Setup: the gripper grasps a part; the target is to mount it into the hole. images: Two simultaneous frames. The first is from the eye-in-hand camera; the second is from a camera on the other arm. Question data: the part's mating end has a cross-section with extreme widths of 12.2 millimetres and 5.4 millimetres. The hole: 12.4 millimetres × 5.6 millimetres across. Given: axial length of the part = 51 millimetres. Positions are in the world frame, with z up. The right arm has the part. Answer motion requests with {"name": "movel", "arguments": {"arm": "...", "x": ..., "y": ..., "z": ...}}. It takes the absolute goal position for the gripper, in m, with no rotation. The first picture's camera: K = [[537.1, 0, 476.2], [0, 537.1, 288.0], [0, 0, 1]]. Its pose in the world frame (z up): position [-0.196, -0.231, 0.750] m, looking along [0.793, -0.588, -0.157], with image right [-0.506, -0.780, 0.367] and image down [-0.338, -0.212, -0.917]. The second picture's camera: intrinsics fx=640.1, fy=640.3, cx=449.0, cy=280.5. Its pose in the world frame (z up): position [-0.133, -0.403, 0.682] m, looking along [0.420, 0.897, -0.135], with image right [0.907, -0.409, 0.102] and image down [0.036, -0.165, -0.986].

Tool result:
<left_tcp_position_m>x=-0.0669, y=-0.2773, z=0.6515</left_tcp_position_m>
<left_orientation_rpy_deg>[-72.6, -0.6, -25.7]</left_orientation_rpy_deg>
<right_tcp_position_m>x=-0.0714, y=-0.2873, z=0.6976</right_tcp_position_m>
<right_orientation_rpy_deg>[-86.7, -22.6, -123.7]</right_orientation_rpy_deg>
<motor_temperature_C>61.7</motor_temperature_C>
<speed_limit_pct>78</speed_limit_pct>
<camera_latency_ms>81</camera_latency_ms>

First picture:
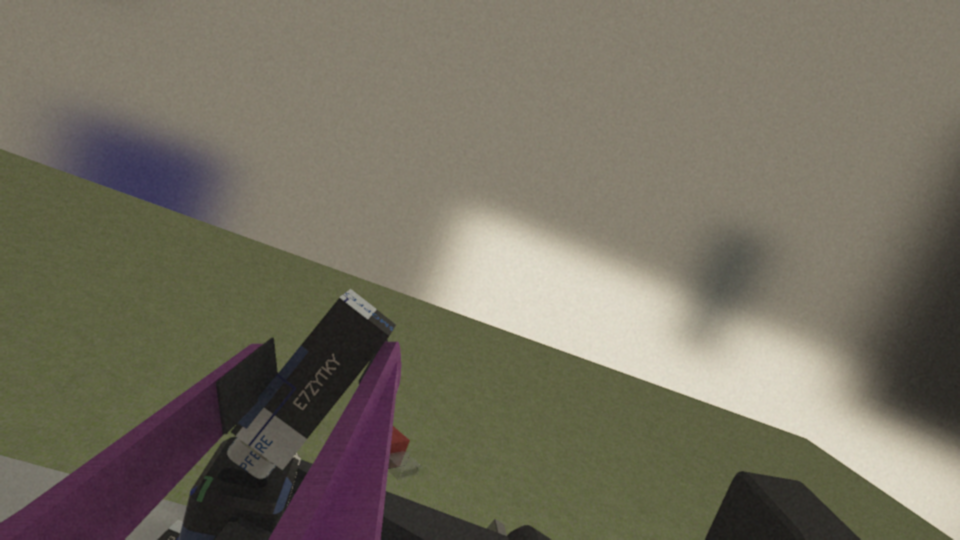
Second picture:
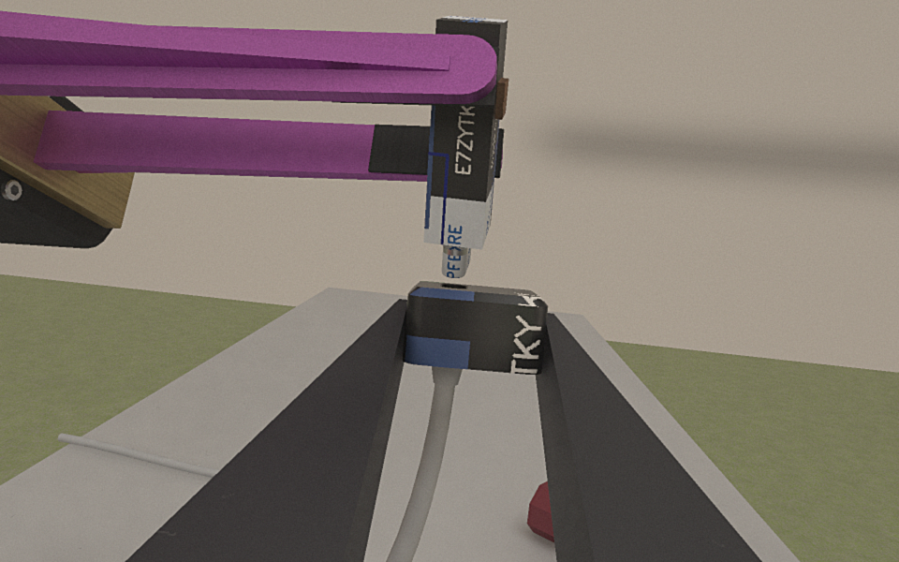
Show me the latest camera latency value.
81 ms
